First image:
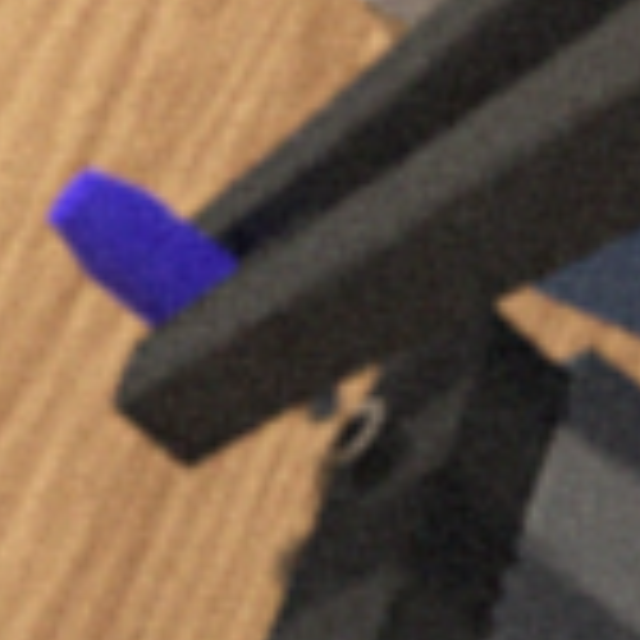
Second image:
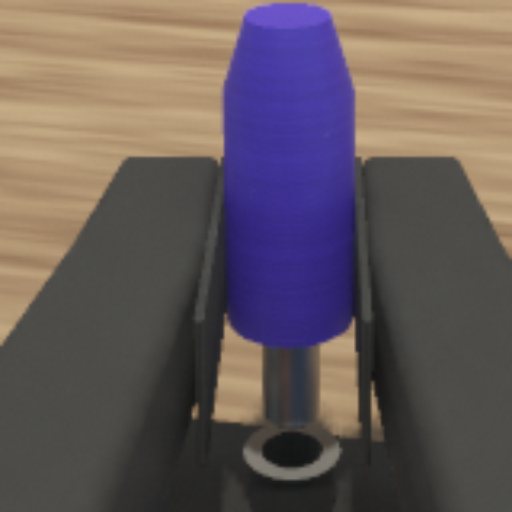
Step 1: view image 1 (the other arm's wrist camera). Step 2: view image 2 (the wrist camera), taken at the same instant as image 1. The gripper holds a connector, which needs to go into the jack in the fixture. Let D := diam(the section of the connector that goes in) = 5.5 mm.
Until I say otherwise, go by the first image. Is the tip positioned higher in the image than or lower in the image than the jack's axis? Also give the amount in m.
higher, 0.0002 m
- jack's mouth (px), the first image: [353, 432]
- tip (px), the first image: [332, 412]
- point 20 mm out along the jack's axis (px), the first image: [229, 327]
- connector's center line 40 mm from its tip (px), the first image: [76, 198]
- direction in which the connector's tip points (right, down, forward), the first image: [0.70, 0.64, 0.32]
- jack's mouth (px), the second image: [292, 450]
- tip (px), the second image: [291, 418]
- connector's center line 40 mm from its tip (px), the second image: [287, 21]
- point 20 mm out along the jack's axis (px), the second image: [290, 262]
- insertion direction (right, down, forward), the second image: [0.00, 0.97, 0.25]
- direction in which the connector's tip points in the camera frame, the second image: [0.00, 0.97, 0.24]
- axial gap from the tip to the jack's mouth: 0.0036 m
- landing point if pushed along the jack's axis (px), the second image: [292, 451]
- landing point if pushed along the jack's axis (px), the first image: [354, 431]
